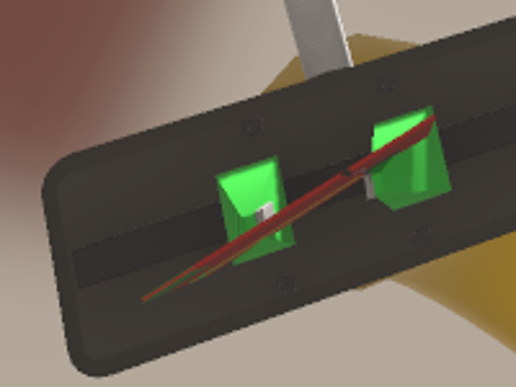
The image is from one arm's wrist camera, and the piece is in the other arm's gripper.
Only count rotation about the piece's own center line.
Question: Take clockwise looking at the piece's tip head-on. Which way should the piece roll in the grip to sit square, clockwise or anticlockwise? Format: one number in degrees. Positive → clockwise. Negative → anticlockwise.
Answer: +15

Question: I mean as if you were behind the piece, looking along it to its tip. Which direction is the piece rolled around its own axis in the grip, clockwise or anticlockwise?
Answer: clockwise

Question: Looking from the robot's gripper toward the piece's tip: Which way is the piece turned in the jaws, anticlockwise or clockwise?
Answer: clockwise

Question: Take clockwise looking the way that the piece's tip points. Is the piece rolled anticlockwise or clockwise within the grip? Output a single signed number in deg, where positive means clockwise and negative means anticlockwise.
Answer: +15
